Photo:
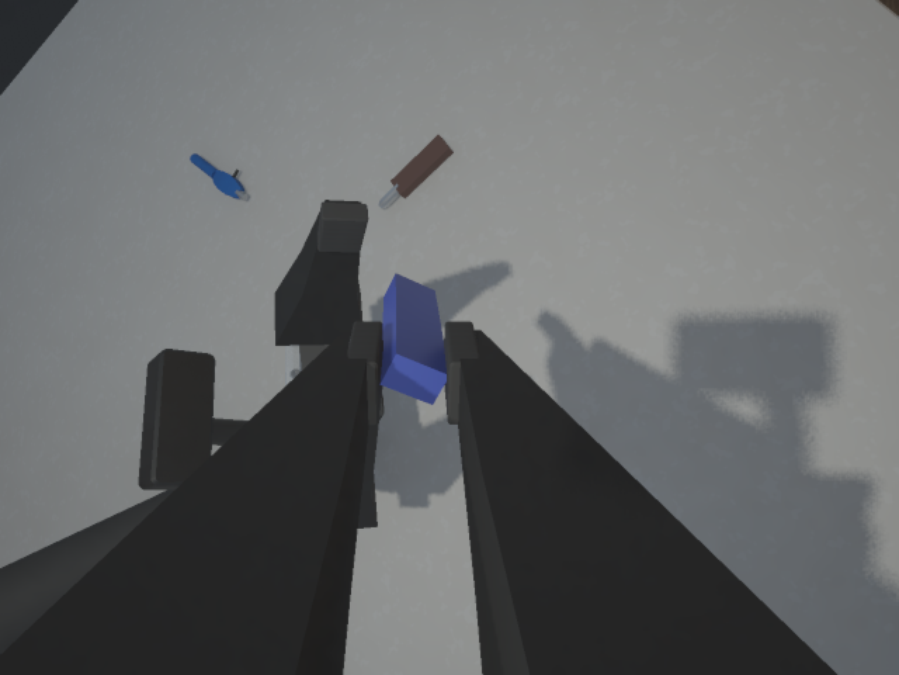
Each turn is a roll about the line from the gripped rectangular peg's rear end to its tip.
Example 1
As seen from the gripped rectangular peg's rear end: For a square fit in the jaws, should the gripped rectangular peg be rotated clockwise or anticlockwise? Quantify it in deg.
Anticlockwise, 26°
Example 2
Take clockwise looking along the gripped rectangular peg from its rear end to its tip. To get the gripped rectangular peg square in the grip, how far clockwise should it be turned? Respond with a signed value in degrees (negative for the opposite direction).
-26
